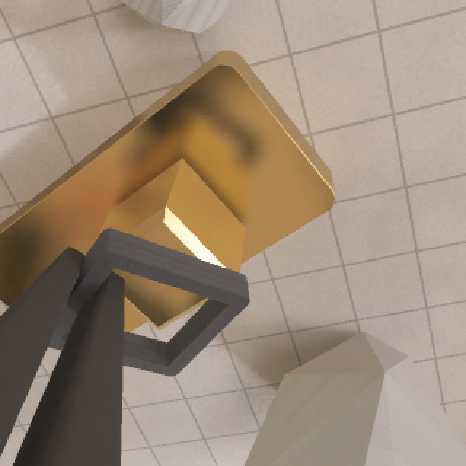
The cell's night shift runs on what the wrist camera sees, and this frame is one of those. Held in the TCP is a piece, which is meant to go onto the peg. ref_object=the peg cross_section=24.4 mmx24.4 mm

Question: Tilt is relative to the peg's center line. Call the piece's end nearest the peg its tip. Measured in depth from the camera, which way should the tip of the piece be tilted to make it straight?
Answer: Away from the camera
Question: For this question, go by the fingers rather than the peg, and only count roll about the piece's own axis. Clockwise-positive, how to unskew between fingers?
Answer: +3°
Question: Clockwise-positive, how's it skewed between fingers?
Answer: -3°
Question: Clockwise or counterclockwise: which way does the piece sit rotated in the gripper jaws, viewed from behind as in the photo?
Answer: Counterclockwise
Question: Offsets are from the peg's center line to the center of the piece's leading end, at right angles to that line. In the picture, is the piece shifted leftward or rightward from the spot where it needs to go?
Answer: It's shifted leftward.
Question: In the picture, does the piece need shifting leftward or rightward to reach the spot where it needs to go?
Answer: It needs shifting rightward.
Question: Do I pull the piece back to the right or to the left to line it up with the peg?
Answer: right
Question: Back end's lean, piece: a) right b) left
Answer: a
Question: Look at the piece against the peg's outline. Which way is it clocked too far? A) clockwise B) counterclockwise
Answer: B
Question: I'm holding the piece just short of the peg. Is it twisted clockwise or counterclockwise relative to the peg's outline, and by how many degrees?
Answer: Counterclockwise, 18 degrees.
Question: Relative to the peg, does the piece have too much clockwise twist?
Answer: No.
